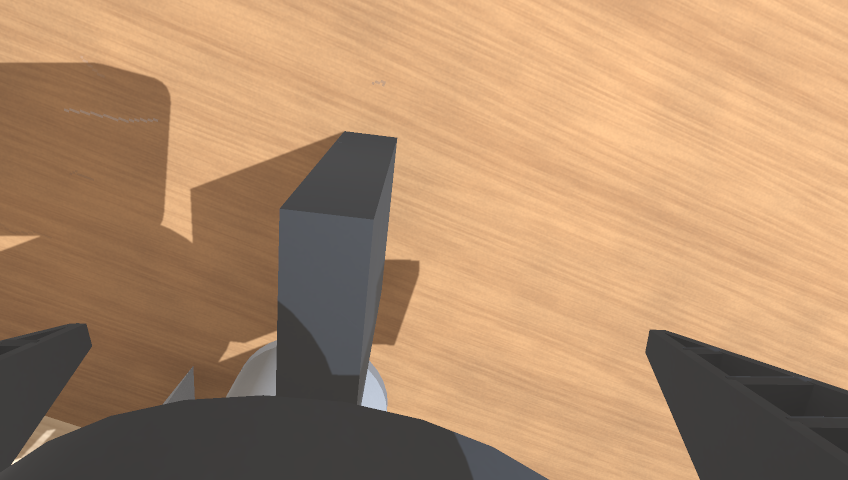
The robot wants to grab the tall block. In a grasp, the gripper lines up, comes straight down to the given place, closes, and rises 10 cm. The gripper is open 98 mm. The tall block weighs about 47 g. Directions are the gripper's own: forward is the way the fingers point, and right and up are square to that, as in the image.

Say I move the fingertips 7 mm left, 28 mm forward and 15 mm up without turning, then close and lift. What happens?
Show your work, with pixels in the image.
Open fingertips: (120, 204) and (575, 209)
Their height above the table: 43 mm
Way in: clear.
The fingers overlap it by 28 mm from their tips.
Width at the pads: 16 mm
Once gripped, the pads press on it head-on.
Weight: about 47 g
Center of mass: (347, 263), 17 mm horizontally from the middle of where it's gripped
The pads can hold that.
Answer: It's held firmly, and lifts cleanly.
